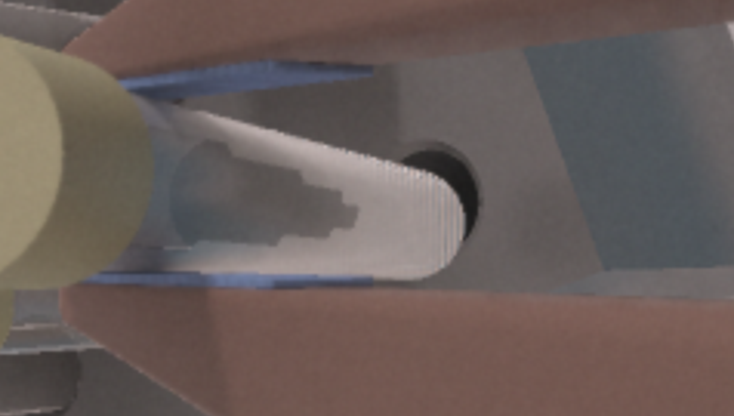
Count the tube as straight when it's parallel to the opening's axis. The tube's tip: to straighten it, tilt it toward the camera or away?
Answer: Toward, by 16°.
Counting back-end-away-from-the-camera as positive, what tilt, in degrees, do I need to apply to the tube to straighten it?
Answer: 16 degrees
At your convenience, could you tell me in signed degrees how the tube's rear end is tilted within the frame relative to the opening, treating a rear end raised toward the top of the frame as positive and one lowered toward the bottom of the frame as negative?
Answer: +2°
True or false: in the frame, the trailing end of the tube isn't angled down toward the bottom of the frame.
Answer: True
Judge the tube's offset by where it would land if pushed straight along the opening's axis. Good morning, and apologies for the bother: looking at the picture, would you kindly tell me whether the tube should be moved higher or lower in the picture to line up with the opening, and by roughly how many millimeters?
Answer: Higher, by 2 mm
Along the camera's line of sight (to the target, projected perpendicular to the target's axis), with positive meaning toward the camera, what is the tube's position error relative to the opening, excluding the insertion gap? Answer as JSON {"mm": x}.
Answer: {"mm": 7}
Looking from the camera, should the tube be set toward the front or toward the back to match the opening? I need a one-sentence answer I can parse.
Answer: It should be set toward the back.
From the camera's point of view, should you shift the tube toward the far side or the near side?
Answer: The far side
